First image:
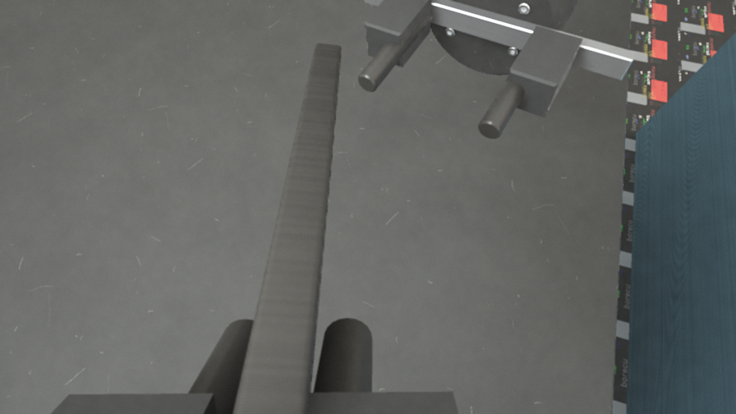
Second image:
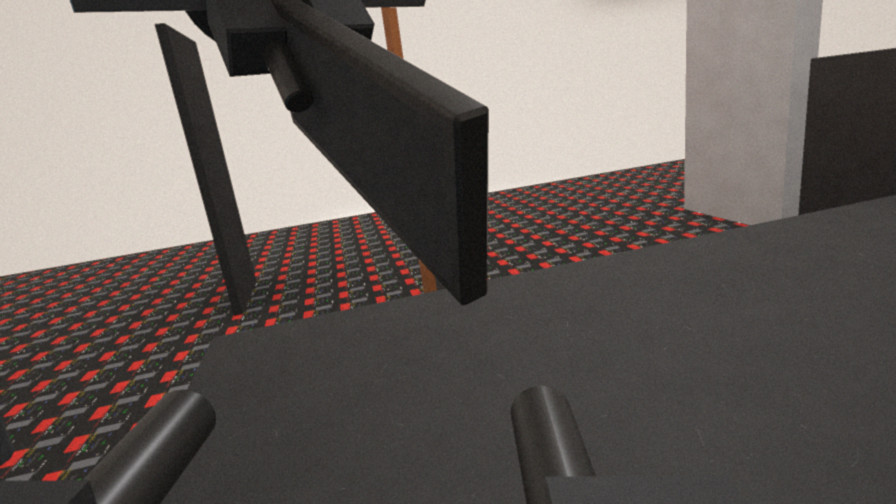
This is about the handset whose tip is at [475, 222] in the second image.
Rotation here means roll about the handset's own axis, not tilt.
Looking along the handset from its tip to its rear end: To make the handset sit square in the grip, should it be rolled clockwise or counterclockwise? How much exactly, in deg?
9° clockwise
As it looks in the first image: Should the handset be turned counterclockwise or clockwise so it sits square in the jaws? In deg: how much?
9° counterclockwise
